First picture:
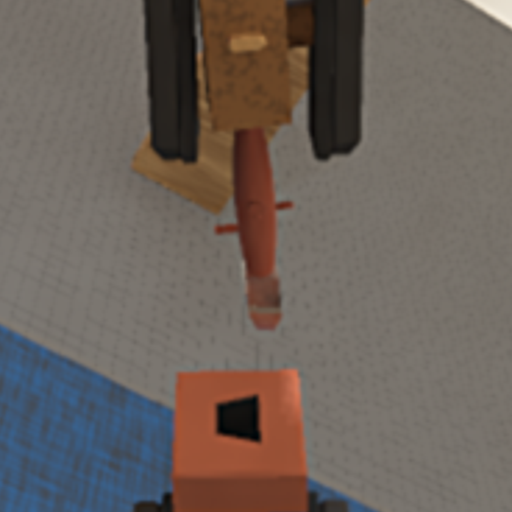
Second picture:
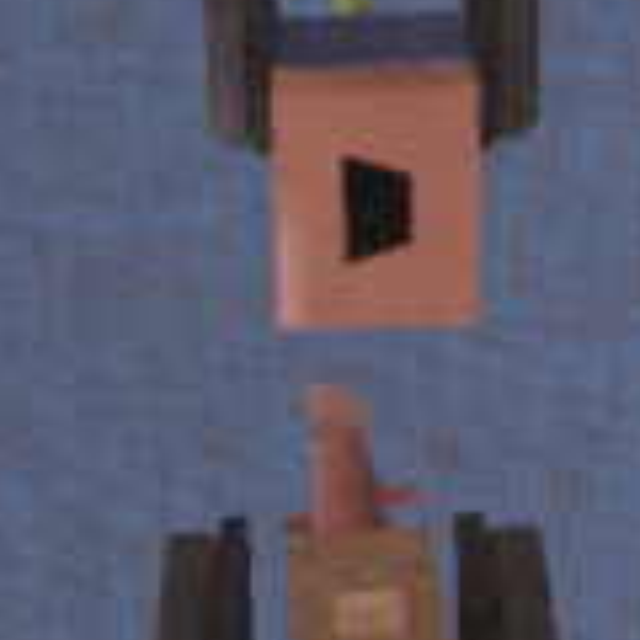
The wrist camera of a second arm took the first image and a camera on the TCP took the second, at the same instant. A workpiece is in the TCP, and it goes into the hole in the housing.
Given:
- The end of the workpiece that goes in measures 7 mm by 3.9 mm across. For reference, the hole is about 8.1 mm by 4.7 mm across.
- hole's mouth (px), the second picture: (377, 209)
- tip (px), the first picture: (264, 324)
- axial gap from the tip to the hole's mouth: 3 mm

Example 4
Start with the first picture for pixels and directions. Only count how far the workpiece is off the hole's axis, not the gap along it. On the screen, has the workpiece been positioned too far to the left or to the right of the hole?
It has been positioned too far to the right.
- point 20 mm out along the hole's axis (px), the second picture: (385, 309)
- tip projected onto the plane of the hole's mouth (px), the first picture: (264, 345)
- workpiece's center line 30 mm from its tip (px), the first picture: (245, 91)

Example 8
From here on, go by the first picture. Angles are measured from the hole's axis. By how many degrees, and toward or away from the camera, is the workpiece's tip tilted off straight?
6 degrees, toward the camera.

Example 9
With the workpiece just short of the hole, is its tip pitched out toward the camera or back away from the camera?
Out toward the camera
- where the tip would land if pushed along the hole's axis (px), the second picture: (334, 386)
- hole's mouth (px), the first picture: (238, 418)
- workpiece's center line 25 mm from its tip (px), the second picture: (363, 601)
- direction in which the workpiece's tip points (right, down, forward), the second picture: [-0.01, -0.35, 0.94]
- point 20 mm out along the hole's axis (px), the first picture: (234, 271)
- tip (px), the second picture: (335, 404)

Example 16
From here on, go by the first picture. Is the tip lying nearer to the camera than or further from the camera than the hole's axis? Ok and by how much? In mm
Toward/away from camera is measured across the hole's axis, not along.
further, 14 mm

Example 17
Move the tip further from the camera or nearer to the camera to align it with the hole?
nearer

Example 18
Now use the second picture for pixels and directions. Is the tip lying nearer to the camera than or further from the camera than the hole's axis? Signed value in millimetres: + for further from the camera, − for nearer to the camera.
14
